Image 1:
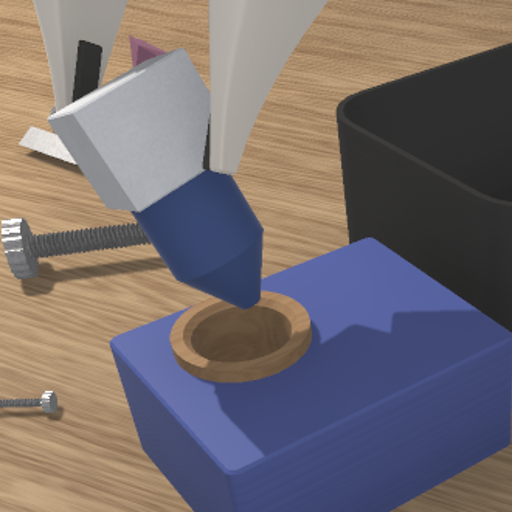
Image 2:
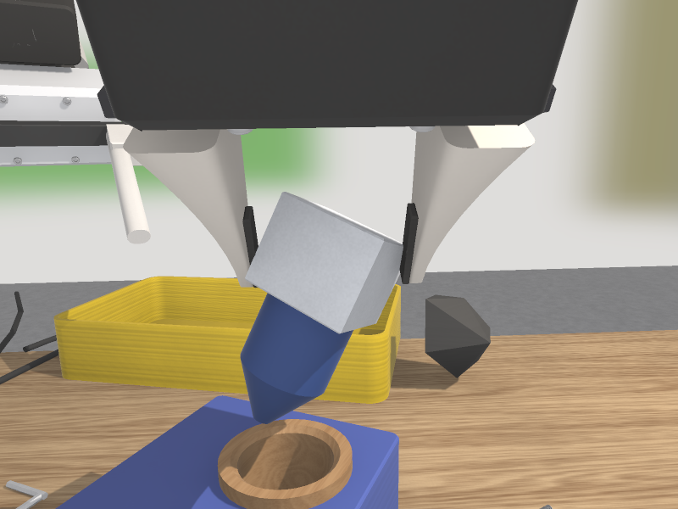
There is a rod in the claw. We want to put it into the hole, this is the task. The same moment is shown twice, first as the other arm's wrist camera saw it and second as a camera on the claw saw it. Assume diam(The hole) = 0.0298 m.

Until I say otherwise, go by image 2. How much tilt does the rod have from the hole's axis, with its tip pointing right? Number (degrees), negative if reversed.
-25.8
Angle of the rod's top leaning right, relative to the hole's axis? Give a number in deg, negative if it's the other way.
+25.8
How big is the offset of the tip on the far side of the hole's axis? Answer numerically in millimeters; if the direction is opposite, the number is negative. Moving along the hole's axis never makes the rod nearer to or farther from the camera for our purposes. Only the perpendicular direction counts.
+2.4
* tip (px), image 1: [251, 303]
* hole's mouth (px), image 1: [240, 328]
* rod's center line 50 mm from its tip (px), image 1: [149, 142]
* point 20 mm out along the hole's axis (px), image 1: [228, 269]
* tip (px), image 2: [261, 418]
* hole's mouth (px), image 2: [285, 453]
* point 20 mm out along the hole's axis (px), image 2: [283, 393]
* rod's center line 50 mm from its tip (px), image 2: [328, 271]
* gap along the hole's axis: 11.4 mm
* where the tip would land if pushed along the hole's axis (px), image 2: [263, 451]
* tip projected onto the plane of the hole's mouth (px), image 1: [257, 336]
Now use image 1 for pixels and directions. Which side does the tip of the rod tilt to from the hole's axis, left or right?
right
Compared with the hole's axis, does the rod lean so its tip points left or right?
right
